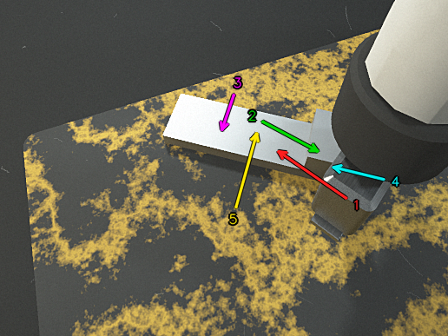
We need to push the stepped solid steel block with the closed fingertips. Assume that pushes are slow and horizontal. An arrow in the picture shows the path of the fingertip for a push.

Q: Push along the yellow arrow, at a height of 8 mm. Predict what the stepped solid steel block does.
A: It slides, and turns clockwise by about 30° (seen from above).
